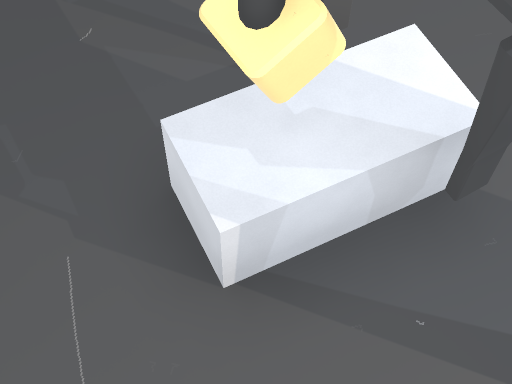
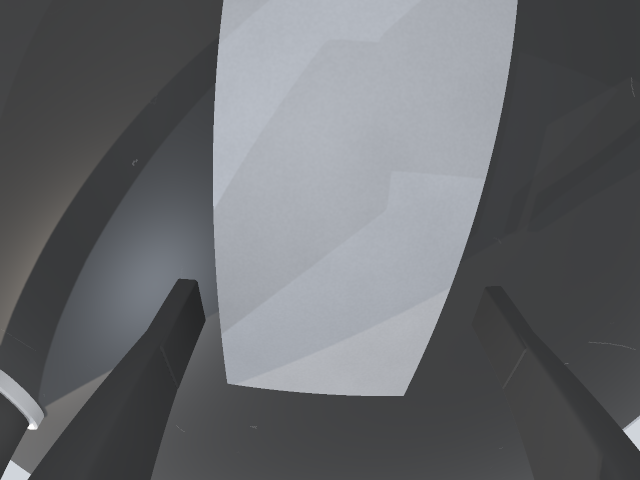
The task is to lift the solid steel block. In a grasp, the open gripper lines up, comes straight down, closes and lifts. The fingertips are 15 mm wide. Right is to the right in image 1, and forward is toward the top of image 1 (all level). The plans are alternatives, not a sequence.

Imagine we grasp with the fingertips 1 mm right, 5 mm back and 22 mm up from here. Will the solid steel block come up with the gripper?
No.

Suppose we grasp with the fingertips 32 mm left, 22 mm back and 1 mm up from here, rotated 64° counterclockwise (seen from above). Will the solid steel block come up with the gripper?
No.

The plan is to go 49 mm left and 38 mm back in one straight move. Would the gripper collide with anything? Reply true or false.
false
